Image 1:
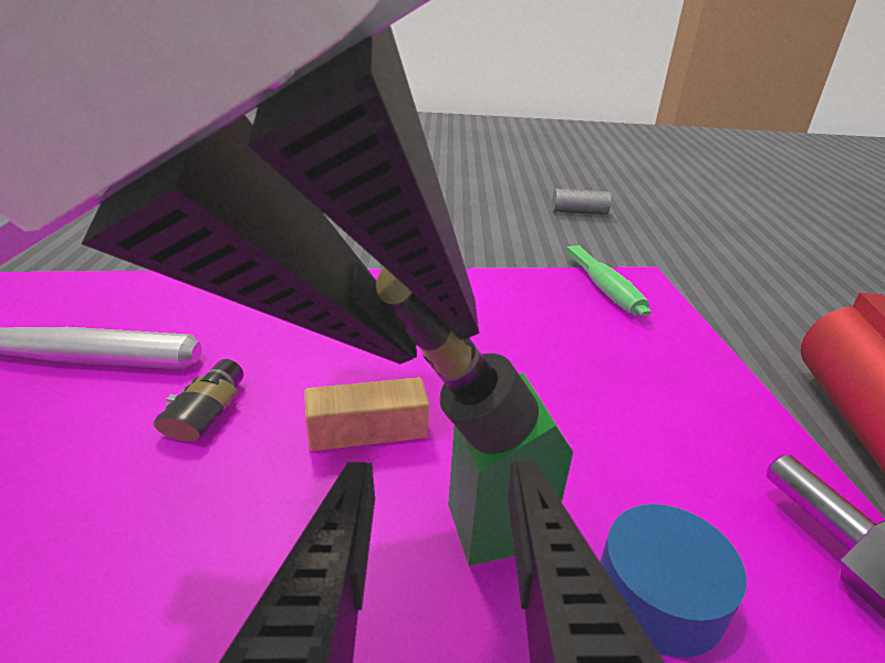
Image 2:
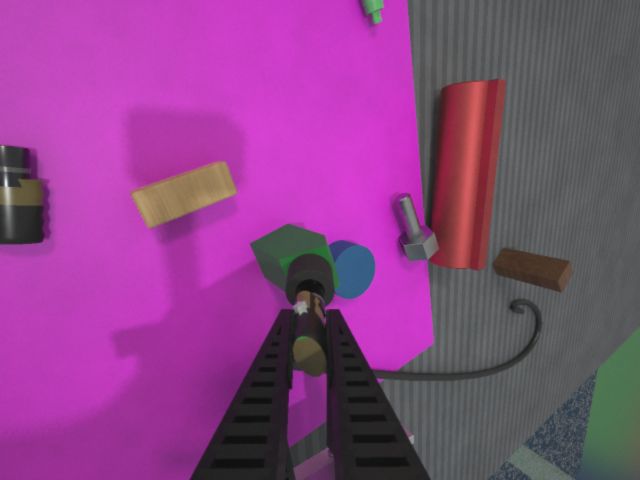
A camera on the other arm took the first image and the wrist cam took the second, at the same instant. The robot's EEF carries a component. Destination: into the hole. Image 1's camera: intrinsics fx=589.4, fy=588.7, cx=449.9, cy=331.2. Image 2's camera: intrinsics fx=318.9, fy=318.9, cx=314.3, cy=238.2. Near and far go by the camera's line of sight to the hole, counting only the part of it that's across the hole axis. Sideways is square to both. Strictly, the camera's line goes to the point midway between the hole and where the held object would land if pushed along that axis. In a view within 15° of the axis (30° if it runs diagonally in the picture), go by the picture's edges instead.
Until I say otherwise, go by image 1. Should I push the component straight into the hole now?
Yes. It's lined up and straight, so slide it straight in.
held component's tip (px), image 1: [471, 379]
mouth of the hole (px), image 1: [475, 384]
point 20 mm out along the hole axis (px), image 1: [436, 334]
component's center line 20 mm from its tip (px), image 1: [432, 328]
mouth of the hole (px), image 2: [310, 292]
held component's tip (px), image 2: [310, 294]
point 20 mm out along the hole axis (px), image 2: [310, 321]
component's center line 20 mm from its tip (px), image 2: [310, 325]
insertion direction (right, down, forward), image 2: [-0.01, -0.40, 0.92]
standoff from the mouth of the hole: 2.0 mm
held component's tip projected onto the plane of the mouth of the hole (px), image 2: [310, 292]
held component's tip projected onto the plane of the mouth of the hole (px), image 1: [475, 384]
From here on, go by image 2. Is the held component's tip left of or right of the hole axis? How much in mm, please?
0.0 mm
